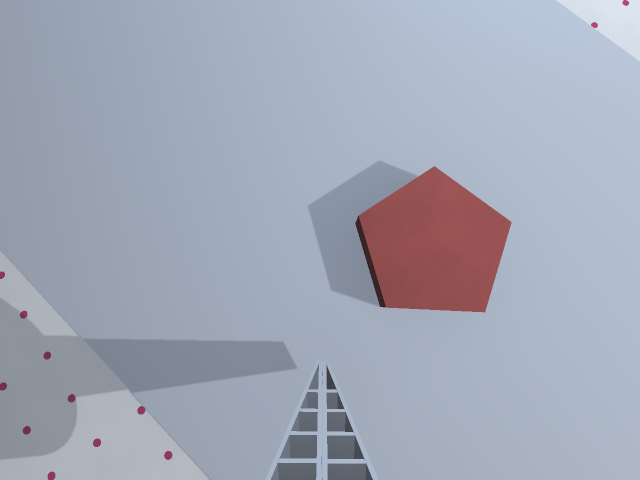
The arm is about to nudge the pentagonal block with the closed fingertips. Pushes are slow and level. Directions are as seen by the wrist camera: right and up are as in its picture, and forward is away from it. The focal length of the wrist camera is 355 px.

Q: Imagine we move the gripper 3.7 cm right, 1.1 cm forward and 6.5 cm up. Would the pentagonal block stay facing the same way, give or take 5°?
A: No.

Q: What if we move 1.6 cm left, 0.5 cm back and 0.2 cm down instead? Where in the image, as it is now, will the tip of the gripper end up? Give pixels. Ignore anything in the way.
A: [286, 380]

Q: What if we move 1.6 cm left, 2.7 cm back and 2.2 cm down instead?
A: [282, 454]

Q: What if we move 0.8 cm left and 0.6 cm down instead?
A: [305, 385]
